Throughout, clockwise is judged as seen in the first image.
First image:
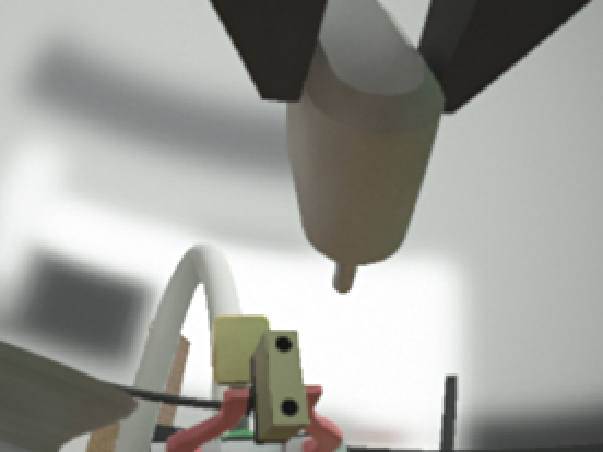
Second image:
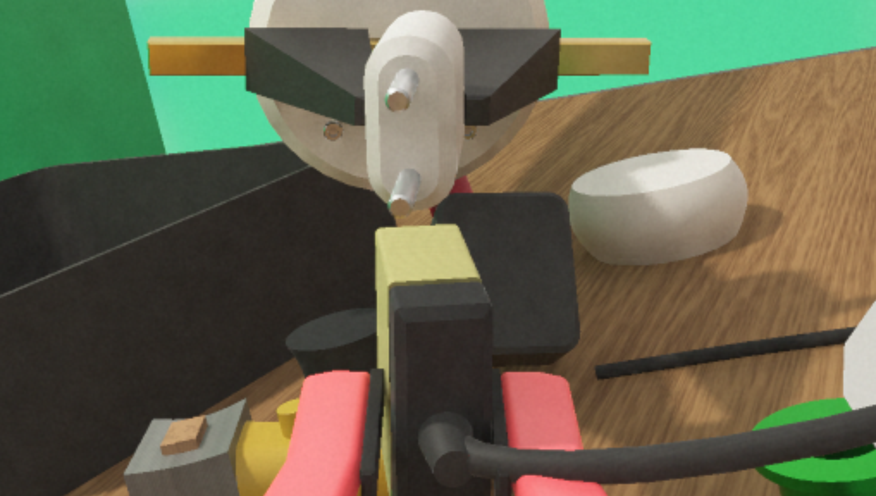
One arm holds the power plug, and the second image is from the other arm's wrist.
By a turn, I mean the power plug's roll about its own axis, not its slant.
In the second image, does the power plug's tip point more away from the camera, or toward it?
toward
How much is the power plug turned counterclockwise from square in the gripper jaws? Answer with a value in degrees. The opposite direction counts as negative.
-2
